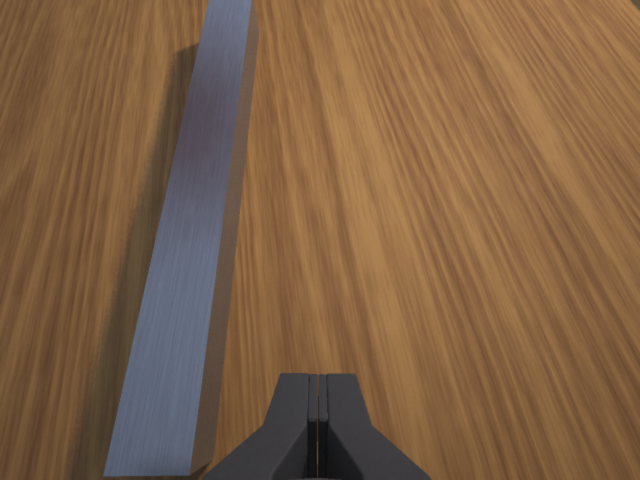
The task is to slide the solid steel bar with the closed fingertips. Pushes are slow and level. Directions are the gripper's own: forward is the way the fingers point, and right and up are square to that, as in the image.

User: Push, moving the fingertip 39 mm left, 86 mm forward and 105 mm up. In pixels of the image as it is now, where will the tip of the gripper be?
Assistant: [240, 90]

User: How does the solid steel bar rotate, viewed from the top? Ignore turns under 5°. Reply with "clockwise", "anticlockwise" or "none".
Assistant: none
